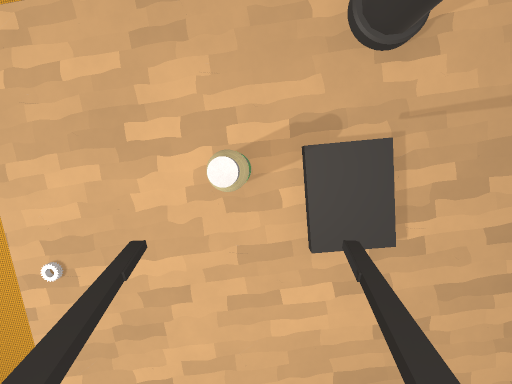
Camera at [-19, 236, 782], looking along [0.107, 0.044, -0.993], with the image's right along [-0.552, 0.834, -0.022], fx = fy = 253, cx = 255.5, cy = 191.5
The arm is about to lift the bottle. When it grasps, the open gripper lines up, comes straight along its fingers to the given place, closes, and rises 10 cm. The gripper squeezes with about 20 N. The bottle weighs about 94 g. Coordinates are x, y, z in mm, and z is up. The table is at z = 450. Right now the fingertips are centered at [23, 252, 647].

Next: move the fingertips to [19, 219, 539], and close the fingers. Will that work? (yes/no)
no
